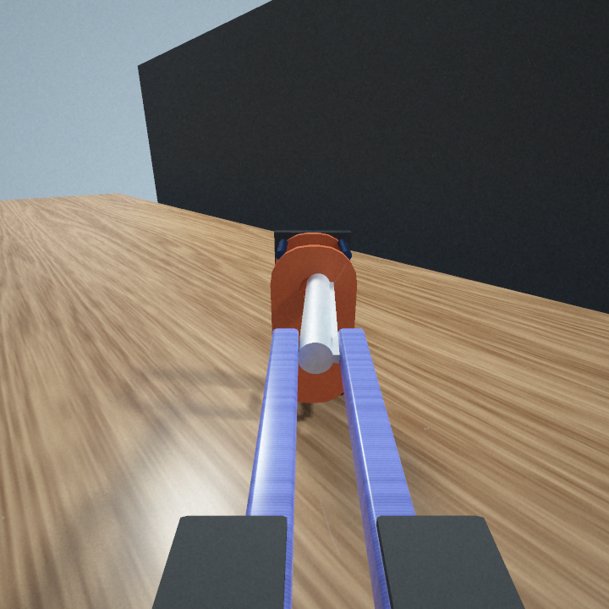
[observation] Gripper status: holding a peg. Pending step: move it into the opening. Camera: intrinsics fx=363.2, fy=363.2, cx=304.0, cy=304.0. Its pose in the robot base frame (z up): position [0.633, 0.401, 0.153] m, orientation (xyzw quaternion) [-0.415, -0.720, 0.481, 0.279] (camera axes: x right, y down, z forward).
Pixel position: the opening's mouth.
x=312, y=288
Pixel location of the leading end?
x=318, y=284
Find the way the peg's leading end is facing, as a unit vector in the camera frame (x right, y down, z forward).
[0.05, -0.38, 0.92]
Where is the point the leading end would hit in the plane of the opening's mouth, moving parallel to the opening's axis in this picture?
x=318, y=284
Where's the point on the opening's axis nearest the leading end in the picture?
x=312, y=288
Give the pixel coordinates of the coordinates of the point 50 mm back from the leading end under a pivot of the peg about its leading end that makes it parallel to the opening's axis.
x=322, y=327
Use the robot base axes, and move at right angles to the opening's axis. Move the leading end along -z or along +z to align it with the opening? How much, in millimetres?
-z, 2 mm
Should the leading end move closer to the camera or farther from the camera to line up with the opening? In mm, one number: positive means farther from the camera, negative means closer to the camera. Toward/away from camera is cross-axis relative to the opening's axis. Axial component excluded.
2
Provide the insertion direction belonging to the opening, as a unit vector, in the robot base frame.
[-0.87, -0.50, 0.00]
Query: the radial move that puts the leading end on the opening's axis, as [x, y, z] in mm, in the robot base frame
[1.5, -2.6, -2.4]
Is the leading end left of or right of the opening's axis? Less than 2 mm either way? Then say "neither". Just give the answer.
Right
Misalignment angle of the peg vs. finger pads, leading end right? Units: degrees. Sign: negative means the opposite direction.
3
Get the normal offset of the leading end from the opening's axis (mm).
4 mm
